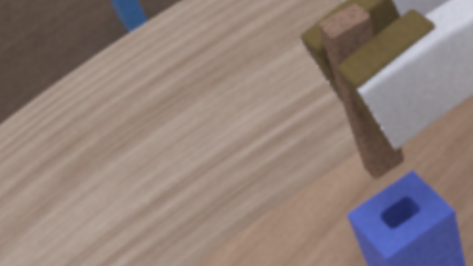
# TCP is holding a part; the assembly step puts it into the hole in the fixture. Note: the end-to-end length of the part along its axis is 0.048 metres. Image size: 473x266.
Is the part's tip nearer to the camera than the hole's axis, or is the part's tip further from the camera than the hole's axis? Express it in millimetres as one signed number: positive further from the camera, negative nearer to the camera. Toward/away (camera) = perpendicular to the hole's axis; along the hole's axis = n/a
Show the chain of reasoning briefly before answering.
Bottom at [384, 163], hole at [399, 212]
Gap along the axis ≈ 20.6 mm
Pushed straight in, it lands at [398, 212]
Its miss has a component of 0.5 px further from the camera
Scale that way ≈ 2.84 px/mm
Offset = 0.5 / 2.84 = 0.2 mm
So: +0.2
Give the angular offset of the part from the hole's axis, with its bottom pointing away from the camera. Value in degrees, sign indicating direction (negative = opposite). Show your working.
If it were straight, the part would be seen about 43° from end-on
It's seen about 40° from end-on
Its upper end leans 43 - 40 = 3° nearer to the camera, so its bottom points further from the camera
So: +3
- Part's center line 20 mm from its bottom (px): [368, 110]
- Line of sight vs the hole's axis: 38°
